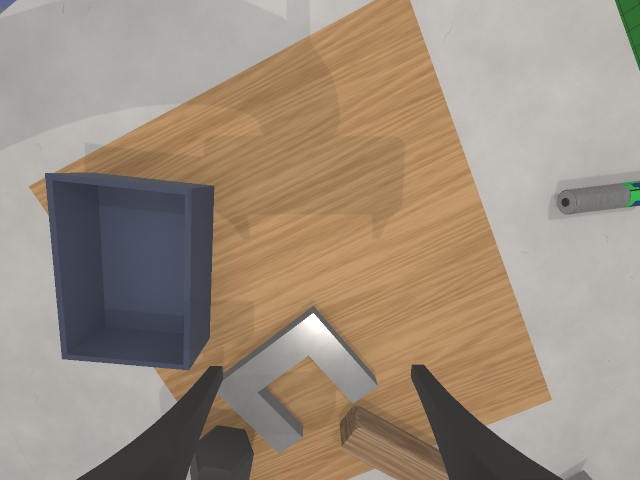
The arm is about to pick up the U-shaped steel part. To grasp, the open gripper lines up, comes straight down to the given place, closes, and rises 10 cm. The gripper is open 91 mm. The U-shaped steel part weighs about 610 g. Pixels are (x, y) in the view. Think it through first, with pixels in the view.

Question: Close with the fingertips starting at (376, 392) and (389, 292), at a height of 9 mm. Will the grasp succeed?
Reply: Way in: clear.
The fingers overlap it by 5 mm from their tips.
They only catch its edge, so the first finger pushes it aside.
Answer: No.
